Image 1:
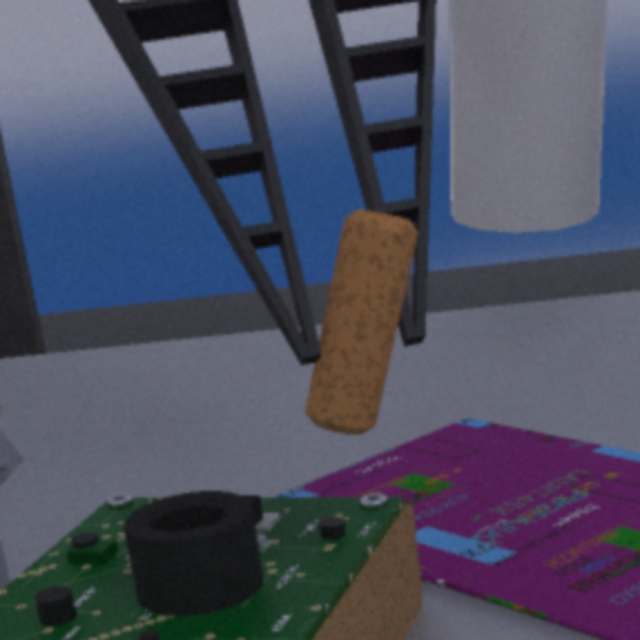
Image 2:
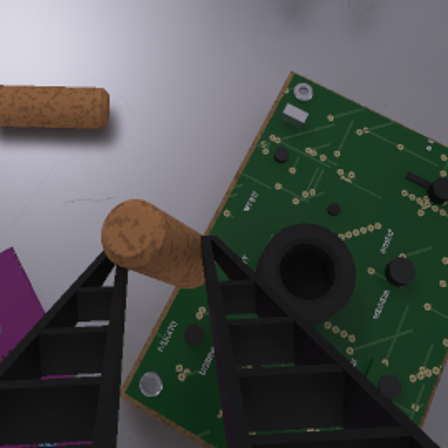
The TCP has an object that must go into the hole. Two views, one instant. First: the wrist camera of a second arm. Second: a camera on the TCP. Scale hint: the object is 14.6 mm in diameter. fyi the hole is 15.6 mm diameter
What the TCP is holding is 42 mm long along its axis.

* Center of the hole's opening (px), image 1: (187, 513)
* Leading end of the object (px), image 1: (338, 427)
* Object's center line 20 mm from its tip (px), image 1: (359, 329)
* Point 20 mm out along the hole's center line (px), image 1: (171, 419)
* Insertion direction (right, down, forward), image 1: [0.13, 0.91, 0.39]
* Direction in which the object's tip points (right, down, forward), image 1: [-0.19, 0.93, 0.31]
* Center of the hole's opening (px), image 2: (308, 270)
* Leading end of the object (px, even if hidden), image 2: (190, 261)
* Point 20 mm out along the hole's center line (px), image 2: (321, 256)
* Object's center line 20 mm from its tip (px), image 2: (165, 248)
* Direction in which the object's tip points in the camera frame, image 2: [0.30, 0.36, 0.89]
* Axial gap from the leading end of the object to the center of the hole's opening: 12.6 mm
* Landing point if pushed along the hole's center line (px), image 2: (189, 269)
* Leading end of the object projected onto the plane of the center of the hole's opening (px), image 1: (345, 485)
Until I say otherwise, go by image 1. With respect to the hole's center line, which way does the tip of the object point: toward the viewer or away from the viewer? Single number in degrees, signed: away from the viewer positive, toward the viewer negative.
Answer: -4
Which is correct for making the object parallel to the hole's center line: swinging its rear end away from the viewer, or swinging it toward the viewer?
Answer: Toward
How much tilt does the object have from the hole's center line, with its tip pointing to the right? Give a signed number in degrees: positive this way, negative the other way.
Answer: -19
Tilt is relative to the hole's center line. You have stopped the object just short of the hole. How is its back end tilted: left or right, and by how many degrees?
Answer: Right, 19°
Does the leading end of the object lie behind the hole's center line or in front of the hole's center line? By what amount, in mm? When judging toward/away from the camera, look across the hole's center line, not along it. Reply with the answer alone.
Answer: 2.9 mm behind
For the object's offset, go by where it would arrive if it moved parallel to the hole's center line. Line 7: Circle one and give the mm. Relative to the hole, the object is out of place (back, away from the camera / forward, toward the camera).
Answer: Back, away from the camera, 2.9 mm
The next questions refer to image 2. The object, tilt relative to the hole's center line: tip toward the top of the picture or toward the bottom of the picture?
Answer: Up
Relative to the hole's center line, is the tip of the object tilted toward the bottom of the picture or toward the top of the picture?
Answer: Up
